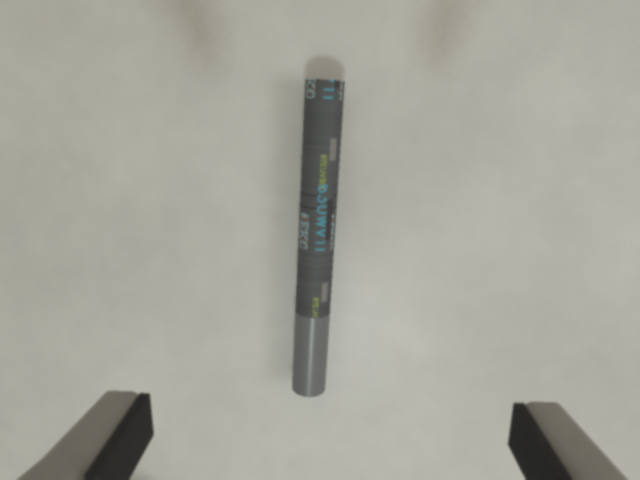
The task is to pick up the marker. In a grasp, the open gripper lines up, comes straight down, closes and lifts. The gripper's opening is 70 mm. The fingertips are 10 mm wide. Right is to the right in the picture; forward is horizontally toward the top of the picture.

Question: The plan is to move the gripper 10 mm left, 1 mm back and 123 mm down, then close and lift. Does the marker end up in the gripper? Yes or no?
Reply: Yes
